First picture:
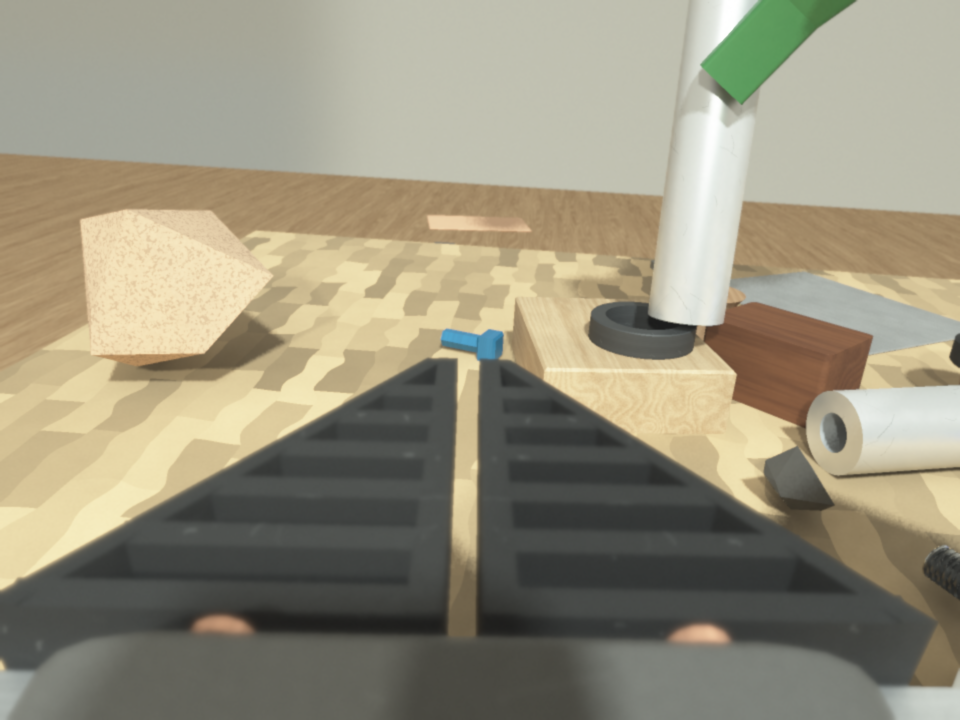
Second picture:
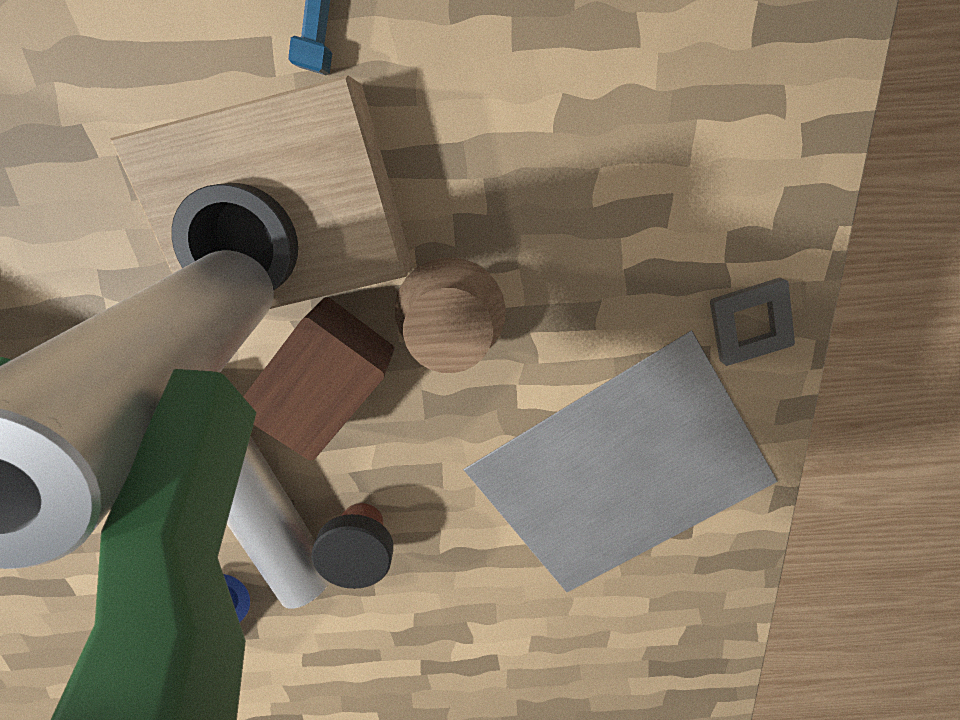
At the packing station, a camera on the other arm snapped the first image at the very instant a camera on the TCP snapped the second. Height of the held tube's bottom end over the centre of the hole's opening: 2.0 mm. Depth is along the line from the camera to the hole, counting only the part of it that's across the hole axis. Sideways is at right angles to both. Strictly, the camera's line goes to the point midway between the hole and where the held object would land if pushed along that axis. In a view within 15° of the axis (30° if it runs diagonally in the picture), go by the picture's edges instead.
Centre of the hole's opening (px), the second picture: [230, 245]

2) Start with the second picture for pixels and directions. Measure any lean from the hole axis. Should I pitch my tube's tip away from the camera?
No.

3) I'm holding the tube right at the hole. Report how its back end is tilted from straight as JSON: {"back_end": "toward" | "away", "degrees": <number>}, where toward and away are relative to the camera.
{"back_end": "toward", "degrees": 7}
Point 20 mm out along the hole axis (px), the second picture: [203, 256]
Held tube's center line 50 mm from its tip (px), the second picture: [177, 335]
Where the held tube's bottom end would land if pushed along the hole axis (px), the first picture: [684, 322]

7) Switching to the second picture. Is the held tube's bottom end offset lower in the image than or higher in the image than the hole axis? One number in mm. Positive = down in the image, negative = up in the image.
13
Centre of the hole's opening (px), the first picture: [643, 317]

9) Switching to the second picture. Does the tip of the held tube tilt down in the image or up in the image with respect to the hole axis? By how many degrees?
Up, 3°

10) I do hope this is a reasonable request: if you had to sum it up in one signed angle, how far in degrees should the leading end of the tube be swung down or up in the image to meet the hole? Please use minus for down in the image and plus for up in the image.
-3°
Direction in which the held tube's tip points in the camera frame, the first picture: [-0.07, 0.97, 0.25]

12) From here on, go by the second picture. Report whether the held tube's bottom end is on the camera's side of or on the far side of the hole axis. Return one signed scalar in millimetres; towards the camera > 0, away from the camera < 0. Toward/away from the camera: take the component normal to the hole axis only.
-8
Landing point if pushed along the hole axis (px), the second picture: [234, 288]
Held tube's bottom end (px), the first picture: [685, 317]
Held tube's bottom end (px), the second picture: [232, 290]
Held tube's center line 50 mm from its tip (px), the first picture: [704, 181]
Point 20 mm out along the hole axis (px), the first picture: [650, 266]
